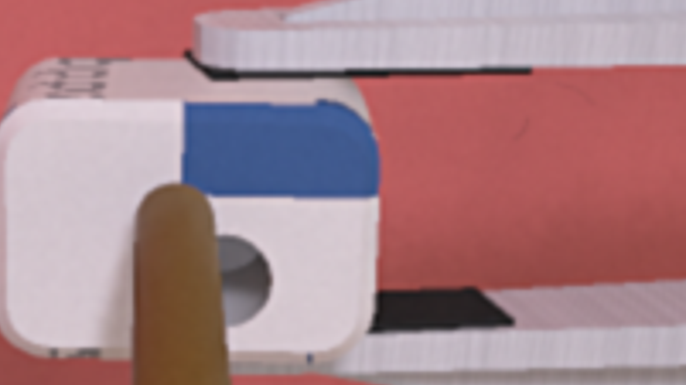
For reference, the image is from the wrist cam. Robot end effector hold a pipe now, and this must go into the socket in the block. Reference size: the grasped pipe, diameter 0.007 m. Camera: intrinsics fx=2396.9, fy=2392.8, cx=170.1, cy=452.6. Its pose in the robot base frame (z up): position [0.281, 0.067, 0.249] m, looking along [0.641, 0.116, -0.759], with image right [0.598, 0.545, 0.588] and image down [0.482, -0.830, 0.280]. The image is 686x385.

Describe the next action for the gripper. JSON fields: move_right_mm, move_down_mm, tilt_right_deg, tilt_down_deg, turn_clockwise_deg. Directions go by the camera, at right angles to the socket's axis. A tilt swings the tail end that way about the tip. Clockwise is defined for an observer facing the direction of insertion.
{"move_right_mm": 4.3, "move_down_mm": 6.2, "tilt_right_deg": -1, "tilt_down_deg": -1, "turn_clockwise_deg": 0}
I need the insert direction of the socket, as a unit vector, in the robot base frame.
[0.45, 0.40, -0.80]
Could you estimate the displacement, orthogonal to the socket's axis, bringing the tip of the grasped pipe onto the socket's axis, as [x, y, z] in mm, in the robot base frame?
[6.7, -2.3, 2.6]
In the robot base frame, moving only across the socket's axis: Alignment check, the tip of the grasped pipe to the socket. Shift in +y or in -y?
-y
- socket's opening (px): (223, 281)
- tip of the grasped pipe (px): (174, 222)
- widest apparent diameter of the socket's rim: 97 px
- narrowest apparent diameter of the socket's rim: 93 px
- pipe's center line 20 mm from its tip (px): (177, 289)
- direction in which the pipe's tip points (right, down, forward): [-0.01, -0.36, 0.93]
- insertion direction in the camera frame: [0.01, -0.34, 0.94]
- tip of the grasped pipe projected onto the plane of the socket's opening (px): (175, 212)
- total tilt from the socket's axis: 1.7°
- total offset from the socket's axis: 7.6 mm
